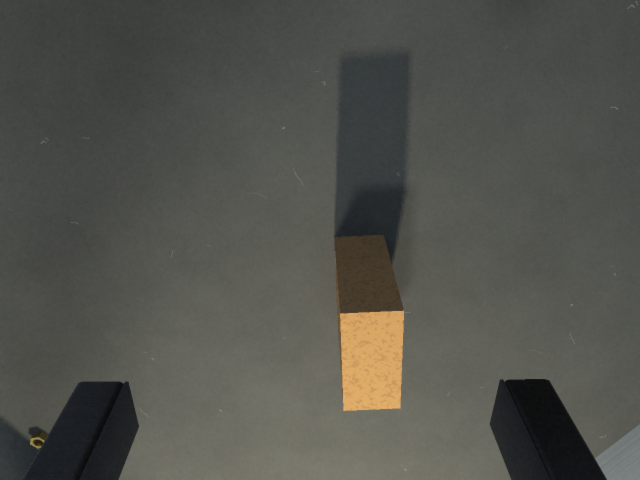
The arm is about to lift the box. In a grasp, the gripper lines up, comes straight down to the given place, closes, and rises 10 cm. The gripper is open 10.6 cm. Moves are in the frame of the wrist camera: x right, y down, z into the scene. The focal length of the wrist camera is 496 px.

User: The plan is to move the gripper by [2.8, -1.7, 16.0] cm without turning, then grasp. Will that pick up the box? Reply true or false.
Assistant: true

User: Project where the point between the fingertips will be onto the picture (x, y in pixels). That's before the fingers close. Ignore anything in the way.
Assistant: [363, 290]

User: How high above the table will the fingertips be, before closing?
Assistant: 5.0 cm

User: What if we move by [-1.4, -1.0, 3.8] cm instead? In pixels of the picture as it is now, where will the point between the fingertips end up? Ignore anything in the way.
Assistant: [277, 342]

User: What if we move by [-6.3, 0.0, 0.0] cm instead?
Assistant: [101, 403]
